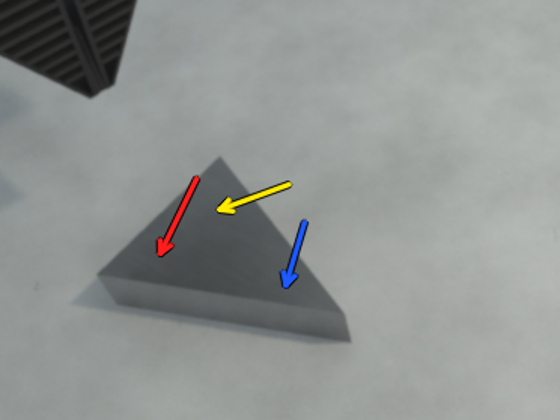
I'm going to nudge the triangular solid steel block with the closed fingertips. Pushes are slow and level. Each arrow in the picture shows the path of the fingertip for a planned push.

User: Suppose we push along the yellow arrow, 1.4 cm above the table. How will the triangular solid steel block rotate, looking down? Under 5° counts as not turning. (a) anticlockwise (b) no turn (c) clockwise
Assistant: a
